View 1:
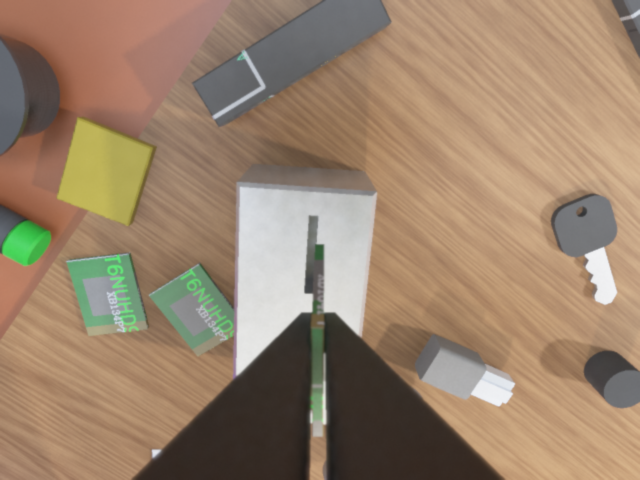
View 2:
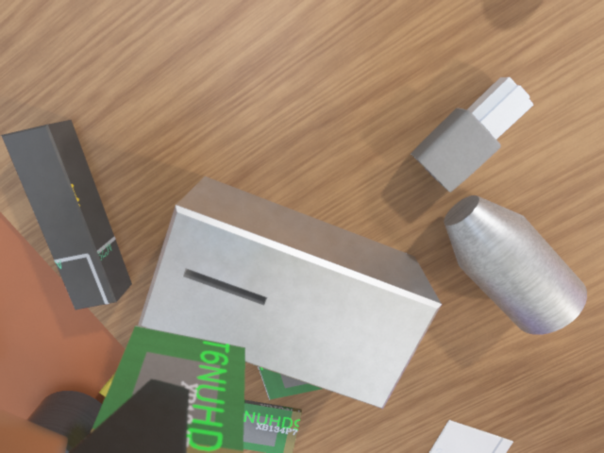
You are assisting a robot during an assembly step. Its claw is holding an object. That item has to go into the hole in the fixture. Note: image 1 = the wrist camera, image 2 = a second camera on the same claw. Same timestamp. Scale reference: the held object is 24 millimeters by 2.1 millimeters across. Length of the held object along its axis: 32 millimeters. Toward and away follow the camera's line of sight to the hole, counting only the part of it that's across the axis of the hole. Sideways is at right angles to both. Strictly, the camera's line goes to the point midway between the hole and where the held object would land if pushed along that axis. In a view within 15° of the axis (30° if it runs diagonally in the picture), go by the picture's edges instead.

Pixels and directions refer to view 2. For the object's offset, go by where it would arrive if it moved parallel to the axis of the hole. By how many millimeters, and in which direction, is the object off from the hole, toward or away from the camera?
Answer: 2 mm toward the camera
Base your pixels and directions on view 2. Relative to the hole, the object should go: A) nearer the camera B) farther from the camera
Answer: B
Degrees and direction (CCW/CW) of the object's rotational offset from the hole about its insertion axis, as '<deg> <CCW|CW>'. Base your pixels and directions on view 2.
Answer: 4 CCW
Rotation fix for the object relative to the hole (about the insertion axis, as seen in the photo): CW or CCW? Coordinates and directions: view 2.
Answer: CW
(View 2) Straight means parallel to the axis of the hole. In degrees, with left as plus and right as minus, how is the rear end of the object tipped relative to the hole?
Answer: -8°
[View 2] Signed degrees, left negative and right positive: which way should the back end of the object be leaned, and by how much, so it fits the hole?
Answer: -8°
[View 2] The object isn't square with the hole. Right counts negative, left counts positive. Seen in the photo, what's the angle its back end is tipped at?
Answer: -8°
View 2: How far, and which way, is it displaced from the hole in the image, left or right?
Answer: 3 mm left
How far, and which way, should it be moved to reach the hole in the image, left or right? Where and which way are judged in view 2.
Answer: 3 mm right
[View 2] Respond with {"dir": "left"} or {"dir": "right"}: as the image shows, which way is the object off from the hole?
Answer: {"dir": "left"}
